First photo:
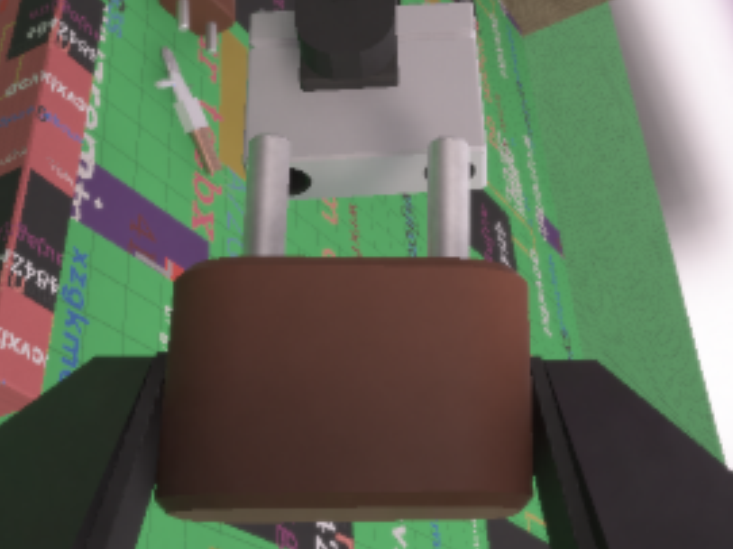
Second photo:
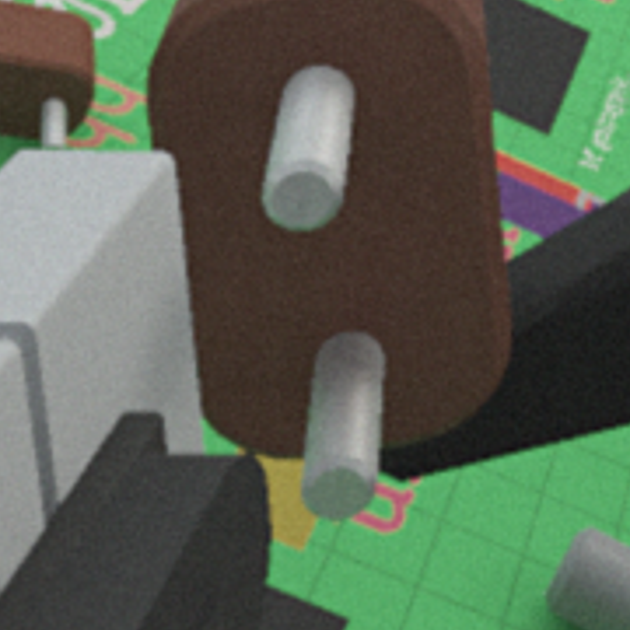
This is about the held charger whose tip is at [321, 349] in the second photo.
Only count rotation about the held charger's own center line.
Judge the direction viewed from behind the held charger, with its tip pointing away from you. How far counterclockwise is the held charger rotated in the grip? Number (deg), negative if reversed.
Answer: 3

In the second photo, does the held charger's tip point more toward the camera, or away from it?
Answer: toward

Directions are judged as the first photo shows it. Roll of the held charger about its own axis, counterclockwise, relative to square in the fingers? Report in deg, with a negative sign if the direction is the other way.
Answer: 3

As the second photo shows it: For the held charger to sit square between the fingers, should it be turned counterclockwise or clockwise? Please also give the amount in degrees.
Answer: 3 degrees counterclockwise

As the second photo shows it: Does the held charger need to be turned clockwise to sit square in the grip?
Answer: no
